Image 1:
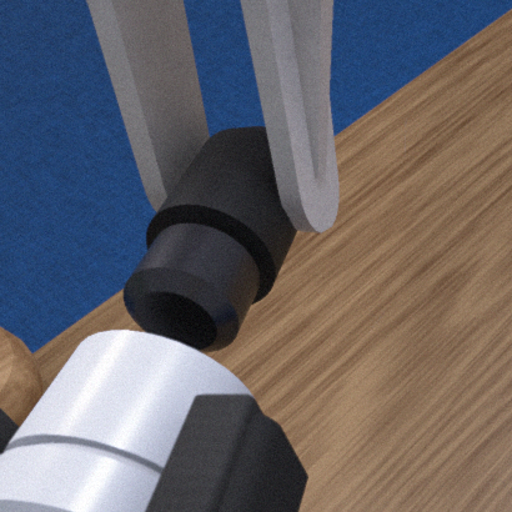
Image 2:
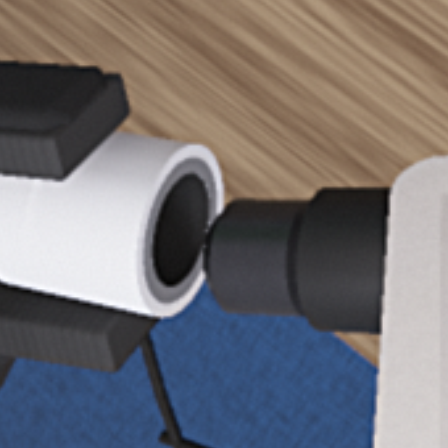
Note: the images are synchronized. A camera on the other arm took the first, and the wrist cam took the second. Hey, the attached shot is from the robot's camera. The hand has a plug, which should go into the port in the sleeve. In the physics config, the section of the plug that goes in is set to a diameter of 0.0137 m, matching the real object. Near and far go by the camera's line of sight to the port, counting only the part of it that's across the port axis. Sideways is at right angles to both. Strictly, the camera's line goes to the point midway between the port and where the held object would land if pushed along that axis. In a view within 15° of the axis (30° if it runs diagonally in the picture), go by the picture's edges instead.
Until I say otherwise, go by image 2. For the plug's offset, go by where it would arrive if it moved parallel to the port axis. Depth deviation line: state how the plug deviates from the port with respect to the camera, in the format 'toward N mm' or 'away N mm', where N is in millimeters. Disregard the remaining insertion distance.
toward 3.8 mm
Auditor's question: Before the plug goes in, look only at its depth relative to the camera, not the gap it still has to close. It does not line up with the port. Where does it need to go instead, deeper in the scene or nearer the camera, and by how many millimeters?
Deeper in the scene, 3.8 mm
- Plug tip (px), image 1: [176, 322]
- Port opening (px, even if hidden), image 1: [171, 393]
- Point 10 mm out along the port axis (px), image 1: [204, 336]
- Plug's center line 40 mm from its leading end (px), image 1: [263, 167]
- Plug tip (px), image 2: [220, 254]
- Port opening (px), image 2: [181, 229]
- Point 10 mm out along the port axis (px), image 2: [250, 243]
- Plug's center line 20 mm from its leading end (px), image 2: [371, 259]
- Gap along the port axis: 8.2 mm
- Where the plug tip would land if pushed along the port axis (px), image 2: [163, 243]
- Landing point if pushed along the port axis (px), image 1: [147, 369]
